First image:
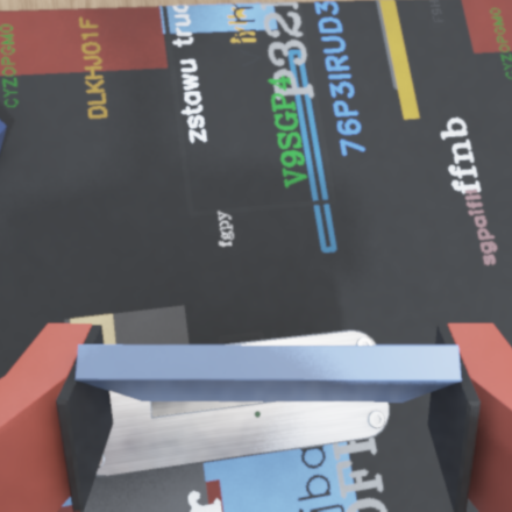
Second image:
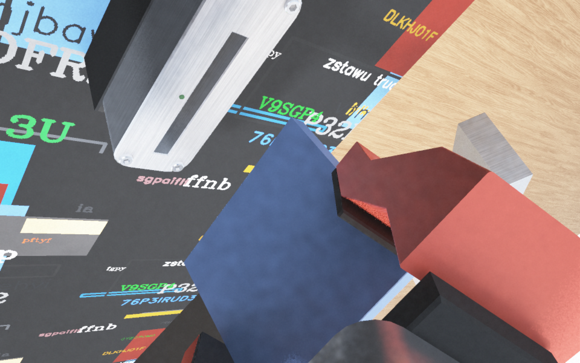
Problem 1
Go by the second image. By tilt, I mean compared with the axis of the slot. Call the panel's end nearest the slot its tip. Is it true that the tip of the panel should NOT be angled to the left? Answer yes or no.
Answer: yes
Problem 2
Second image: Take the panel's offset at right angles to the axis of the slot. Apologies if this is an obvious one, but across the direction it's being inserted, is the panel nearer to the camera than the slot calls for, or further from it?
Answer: nearer
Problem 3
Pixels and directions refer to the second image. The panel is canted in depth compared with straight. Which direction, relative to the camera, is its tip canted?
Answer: Away from the camera
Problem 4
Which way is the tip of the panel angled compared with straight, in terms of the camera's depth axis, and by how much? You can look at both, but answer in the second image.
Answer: Away from the camera, 6.0°
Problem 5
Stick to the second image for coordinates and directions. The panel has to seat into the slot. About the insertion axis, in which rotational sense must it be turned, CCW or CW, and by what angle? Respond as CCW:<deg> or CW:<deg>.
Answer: CCW:7.9
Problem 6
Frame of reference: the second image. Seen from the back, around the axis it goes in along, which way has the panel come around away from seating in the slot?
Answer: Clockwise
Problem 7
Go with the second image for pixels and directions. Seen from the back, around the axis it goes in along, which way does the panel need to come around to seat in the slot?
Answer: Counterclockwise
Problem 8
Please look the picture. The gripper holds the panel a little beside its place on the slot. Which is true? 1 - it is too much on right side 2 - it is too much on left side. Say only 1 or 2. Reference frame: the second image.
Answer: 1
